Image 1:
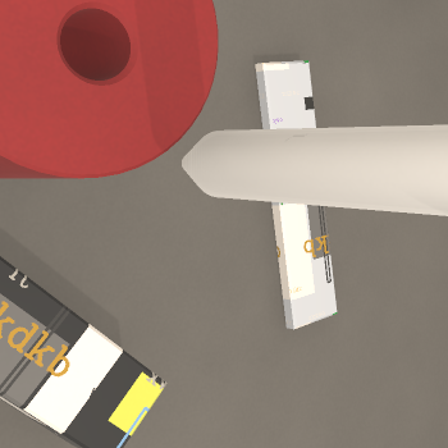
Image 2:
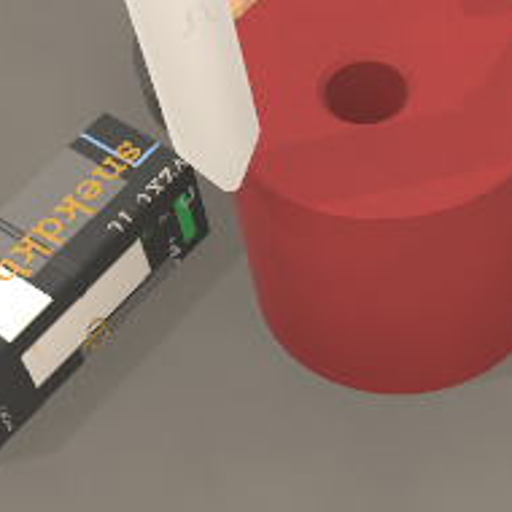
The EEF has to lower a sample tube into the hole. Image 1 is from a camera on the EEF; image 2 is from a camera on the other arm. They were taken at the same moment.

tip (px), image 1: (188, 163)
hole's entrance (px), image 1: (99, 43)
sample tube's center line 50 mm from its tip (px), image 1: (393, 168)
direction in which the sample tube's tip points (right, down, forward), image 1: [-0.73, -0.01, 0.68]
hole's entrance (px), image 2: (365, 87)
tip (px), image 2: (230, 183)
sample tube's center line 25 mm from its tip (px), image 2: (191, 49)
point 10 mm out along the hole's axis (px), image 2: (359, 36)
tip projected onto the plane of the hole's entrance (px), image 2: (231, 189)
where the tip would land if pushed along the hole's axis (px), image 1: (185, 163)

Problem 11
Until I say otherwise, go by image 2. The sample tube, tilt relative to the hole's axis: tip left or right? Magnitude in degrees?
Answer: right, 2 deg

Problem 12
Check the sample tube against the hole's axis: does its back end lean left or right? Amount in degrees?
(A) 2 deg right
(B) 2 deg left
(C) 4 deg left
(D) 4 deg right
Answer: B

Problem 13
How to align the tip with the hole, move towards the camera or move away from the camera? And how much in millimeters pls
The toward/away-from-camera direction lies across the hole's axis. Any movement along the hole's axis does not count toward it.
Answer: away, 14 mm

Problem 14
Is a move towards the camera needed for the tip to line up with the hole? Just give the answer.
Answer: no

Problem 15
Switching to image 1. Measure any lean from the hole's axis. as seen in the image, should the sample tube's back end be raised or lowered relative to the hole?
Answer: it should be raised.

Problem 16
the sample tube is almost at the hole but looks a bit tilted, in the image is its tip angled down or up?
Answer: its tip is angled up.
